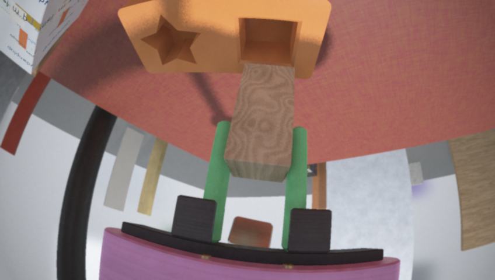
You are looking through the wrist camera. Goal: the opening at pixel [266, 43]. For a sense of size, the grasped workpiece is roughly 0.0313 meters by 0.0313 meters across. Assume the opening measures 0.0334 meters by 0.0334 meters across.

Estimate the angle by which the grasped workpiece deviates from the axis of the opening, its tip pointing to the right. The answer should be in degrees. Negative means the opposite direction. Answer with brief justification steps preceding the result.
Tip at (269, 81)
50 mm back along its center line: (260, 146)
If it were straight, that would be at (263, 147)
The difference has a component of 2.8 px to the left
At about 1.79 px/mm, that's 2.8 / 1.79 = 1.6 mm
Its tail end leans asin(1.6 / 50) = 2° that way, so its tip points to the right
Answer: 2

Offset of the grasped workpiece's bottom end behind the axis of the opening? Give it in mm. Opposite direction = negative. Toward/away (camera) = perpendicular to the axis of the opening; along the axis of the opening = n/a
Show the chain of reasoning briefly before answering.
Tip at (269, 81), opening at (266, 43)
Gap along the axis ≈ 5.5 mm
Pushed straight in, it lands at (269, 75)
Its miss has a component of 31.2 px away from the viewer
Scale that way ≈ 1.13 px/mm
Offset = 31.2 / 1.13 = 27.6 mm
Answer: 27.6

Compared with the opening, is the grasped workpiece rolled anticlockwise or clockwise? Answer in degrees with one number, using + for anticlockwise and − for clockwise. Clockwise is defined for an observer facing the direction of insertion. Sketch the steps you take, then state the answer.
Across its tip, its midline runs from (247, 79) to (290, 83)
Matched to the opening, that would run from (247, 78) to (290, 83)
So it's rolled about 1° anticlockwise
Answer: 1

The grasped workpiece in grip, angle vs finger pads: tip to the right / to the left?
right

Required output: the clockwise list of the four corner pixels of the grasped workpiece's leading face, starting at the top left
(246, 63), (293, 67), (288, 96), (248, 92)

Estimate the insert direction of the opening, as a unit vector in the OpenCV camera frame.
[0.11, -0.90, 0.41]
